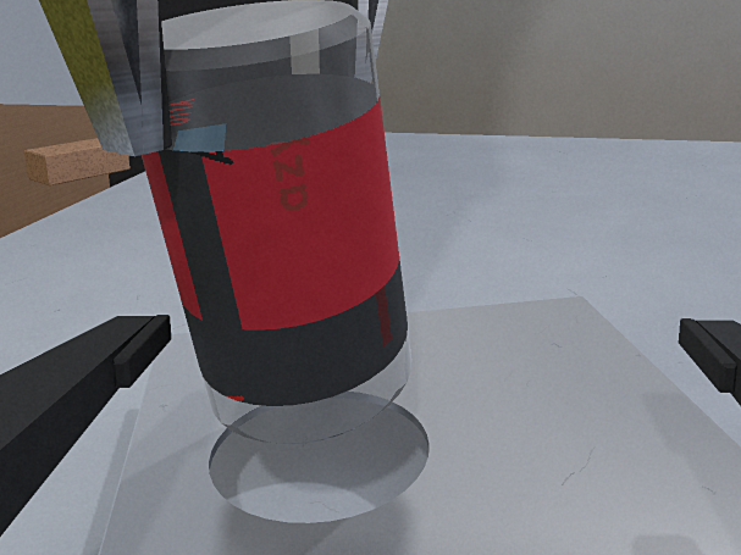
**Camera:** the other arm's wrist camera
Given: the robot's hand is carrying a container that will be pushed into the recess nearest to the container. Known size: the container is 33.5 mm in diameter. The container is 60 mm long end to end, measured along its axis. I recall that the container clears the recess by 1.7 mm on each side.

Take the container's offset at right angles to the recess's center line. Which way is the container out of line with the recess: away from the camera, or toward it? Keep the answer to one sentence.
It is out of line away from the camera.
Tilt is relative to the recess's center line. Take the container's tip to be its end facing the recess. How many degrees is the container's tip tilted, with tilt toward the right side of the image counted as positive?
6°
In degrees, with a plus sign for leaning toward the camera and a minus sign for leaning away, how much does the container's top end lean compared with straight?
+8°
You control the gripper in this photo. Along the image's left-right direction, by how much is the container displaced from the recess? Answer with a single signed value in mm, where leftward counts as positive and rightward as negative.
+1 mm
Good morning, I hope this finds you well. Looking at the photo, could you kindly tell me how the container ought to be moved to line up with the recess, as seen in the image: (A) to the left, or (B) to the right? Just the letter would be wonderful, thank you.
B
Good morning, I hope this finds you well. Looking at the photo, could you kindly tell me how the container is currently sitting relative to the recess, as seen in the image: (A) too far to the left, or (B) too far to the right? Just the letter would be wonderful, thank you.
A
